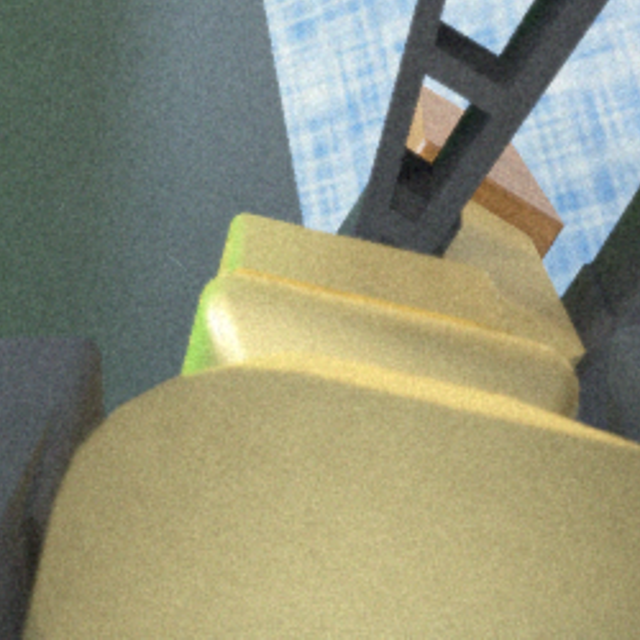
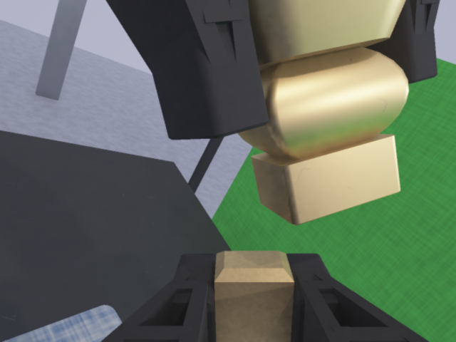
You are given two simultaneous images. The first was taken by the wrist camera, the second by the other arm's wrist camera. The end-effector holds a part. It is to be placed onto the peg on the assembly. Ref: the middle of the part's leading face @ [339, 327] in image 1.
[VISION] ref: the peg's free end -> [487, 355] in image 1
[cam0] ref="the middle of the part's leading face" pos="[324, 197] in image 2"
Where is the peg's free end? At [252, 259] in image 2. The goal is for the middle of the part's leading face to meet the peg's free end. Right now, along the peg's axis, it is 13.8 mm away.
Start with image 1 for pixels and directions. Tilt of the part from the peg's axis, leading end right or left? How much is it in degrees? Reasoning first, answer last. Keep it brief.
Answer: Leading end at [339, 327]
30 mm back along its center line: [364, 554]
If it were straight, that would be at [311, 466]
The difference has a component of 50.1 px right
At about 15.46 px/mm, that's 50.1 / 15.46 = 3.2 mm
Its tail end leans asin(3.2 / 30) = 6° that way, so its leading end points left
Answer: 6 degrees left

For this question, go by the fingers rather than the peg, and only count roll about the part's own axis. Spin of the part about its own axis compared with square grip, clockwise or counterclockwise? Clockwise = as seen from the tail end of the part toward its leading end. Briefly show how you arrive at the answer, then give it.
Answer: Across its leading end, its midline runs from [211, 298] to [466, 357]
Square in the fingers, that would run from [208, 330] to [471, 325]
So it's rolled about 15° clockwise
Answer: clockwise

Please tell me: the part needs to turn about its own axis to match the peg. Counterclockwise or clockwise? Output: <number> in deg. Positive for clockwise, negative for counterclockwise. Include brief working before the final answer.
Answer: Across its leading end, its midline runs from [211, 298] to [466, 357]
Matched to the peg, that would run from [226, 265] to [450, 389]
So it's rolled about 17° counterclockwise
Answer: 17

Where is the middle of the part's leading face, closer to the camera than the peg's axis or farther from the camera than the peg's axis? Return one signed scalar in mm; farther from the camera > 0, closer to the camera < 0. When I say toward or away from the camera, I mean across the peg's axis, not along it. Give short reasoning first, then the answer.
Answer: Image 1: leading end at [339, 327], peg at [487, 355]
Image 2: leading end at [324, 197], peg at [252, 259]
Let g be the gap along the axis, d the offset away from image 1's camera, and s the offset to the right in image 1
s ≈ -14.0 mm
In image 1 it looks -4.4 mm out along the axis: 0.31 g + 0.93 d + 0.17 s = -4.4
In image 2 it looks 13.2 mm out along the axis: 0.83 g + 0.44 d - 0.34 s = 13.2
Solving: g = 13.7 mm, d = -6.8 mm
Answer: -6.8

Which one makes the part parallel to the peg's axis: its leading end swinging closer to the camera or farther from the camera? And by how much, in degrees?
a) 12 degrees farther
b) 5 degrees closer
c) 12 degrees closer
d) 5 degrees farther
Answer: a

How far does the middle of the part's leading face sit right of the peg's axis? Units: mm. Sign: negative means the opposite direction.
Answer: -14.0

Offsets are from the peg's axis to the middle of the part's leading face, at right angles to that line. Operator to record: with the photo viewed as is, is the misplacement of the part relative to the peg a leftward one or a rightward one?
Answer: Leftward

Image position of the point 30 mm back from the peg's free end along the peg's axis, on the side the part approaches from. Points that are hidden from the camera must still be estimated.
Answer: [514, 483]

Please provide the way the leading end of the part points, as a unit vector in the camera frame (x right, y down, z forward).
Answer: [0.02, -0.23, 0.97]

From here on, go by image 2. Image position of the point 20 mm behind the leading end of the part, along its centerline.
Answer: [309, 104]

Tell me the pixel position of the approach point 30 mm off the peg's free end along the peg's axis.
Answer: [254, 125]

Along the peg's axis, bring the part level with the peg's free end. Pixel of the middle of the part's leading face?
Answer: [319, 254]

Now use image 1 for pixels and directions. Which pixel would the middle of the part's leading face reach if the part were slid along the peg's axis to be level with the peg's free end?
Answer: [347, 287]

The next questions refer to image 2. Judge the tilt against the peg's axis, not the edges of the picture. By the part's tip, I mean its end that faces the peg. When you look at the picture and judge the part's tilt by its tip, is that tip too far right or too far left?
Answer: The tip is too far right.

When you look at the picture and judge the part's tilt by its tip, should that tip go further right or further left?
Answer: The tip should go further left.

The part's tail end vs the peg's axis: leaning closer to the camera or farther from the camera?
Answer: farther

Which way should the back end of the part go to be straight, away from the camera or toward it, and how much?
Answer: Toward the camera, 4 degrees.
